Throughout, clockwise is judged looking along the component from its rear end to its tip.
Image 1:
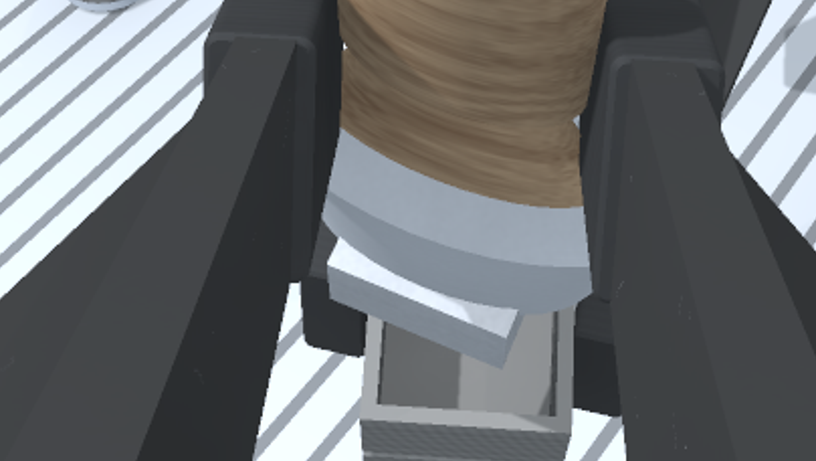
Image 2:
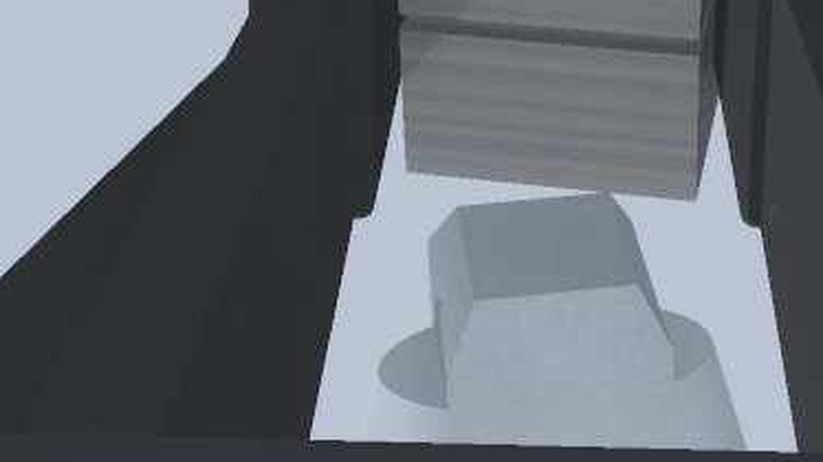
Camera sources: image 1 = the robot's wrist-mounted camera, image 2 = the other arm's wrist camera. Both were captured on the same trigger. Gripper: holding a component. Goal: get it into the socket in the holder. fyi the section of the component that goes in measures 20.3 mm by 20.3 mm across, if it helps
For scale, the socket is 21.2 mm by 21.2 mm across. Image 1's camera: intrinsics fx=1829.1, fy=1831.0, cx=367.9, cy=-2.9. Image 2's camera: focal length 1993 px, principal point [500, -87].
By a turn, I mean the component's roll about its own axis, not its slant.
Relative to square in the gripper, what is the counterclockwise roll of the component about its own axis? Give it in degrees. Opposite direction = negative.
-19
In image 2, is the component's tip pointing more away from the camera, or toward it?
toward
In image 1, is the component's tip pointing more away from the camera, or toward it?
away
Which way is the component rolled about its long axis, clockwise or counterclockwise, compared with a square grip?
clockwise
